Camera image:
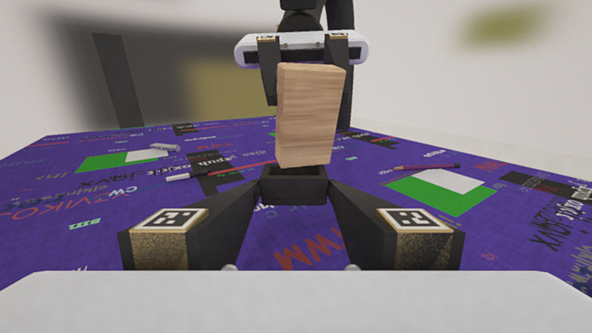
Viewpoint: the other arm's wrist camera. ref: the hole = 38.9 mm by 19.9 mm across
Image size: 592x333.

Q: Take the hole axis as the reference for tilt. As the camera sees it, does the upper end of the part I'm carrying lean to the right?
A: Yes
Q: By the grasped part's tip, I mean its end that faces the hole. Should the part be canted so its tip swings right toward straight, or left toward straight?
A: Right
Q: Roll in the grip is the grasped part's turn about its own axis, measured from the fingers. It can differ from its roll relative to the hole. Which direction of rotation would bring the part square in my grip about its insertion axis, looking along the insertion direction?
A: Clockwise
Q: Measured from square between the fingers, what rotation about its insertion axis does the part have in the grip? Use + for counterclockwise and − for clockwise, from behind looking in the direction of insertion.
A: 16.1°
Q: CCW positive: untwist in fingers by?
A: -16.1°
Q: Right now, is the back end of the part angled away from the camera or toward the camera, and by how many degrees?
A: Toward the camera, 10.9 degrees
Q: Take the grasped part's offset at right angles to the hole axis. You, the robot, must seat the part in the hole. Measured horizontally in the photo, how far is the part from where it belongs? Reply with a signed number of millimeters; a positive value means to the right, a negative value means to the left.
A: +5.9 mm
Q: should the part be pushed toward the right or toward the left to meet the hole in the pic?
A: toward the left
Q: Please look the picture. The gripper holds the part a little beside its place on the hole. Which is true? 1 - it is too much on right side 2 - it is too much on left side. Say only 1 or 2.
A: 1
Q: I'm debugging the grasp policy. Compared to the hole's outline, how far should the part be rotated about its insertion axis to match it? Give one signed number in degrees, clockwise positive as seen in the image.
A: 17.0°
